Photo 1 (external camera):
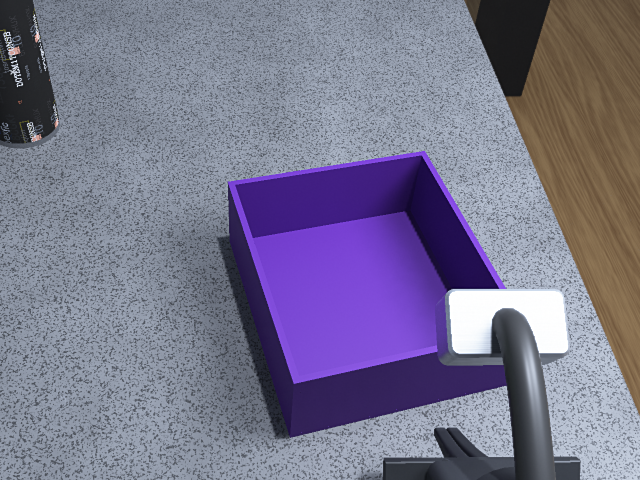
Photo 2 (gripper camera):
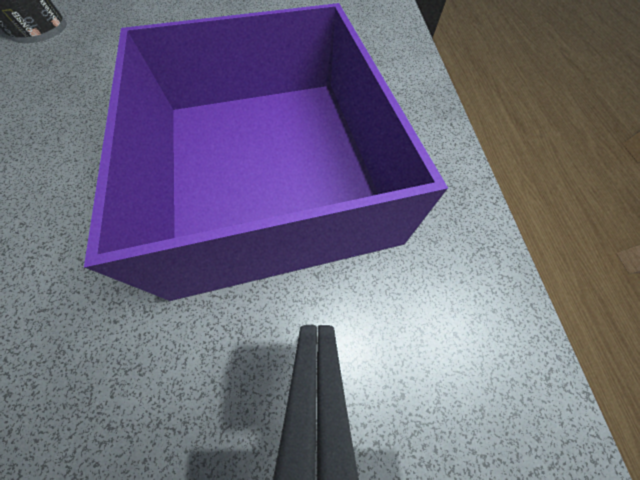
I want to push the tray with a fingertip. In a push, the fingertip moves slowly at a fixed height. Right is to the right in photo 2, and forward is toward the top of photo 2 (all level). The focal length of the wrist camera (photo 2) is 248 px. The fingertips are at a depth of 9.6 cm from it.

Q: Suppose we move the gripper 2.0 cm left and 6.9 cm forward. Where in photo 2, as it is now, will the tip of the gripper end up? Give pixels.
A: [277, 183]

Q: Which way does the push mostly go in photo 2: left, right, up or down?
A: up

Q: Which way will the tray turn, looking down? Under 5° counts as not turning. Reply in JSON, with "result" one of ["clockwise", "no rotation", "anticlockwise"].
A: {"result": "no rotation"}

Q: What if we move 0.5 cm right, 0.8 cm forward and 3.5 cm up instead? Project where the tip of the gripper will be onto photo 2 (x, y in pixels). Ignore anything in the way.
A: [335, 283]

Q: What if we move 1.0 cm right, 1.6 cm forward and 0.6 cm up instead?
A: [342, 283]

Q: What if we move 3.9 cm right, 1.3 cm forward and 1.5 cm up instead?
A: [428, 286]

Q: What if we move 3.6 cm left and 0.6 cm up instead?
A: [216, 327]
